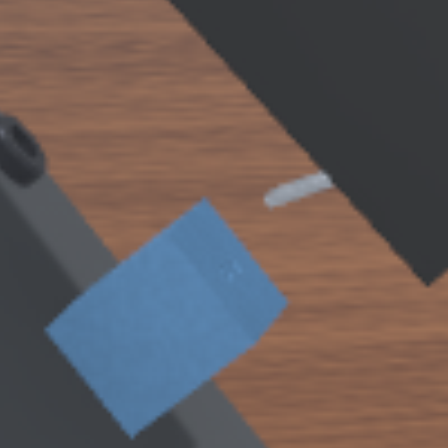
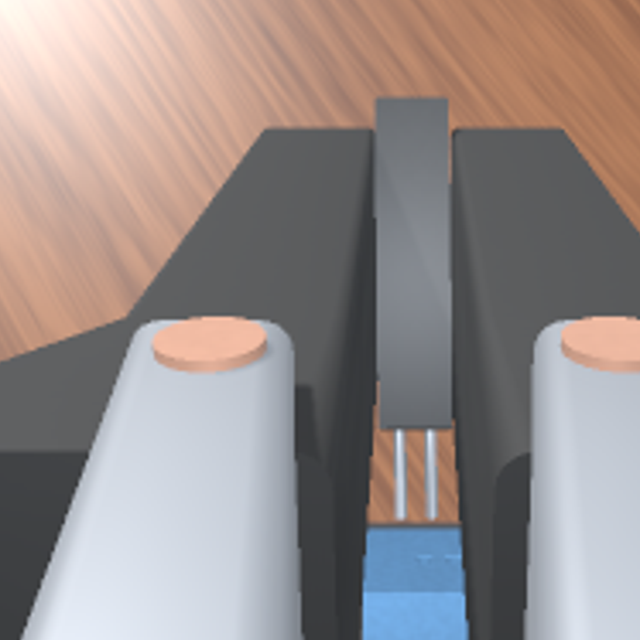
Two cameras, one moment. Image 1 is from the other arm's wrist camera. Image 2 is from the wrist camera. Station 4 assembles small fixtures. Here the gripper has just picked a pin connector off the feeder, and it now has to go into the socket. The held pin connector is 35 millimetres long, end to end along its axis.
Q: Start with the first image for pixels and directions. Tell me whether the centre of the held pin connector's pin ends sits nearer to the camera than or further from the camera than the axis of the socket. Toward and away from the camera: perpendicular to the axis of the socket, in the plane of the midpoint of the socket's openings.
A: Further
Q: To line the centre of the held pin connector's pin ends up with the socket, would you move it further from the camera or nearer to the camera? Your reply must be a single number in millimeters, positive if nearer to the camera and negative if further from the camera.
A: 1.9
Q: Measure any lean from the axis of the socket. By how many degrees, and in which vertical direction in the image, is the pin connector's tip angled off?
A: 18° up
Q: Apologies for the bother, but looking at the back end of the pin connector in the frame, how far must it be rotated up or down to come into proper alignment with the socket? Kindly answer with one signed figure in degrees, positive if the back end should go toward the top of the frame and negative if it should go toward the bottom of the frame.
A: +18°
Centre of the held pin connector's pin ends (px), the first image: (270, 198)
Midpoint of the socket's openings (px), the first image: (229, 269)
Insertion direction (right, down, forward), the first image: [-0.74, 0.58, 0.33]
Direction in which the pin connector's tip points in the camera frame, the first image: [-0.90, 0.32, 0.29]
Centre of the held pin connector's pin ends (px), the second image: (416, 517)
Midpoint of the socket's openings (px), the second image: (439, 559)
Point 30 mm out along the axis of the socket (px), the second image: (441, 223)
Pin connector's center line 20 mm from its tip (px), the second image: (413, 277)
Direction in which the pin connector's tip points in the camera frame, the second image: [0.01, 1.00, -0.01]
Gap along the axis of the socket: 5.3 mm
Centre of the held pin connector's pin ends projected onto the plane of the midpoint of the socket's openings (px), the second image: (416, 572)
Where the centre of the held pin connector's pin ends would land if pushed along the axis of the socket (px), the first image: (216, 240)
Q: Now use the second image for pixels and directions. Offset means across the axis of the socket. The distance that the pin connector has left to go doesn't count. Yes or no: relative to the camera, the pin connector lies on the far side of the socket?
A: No
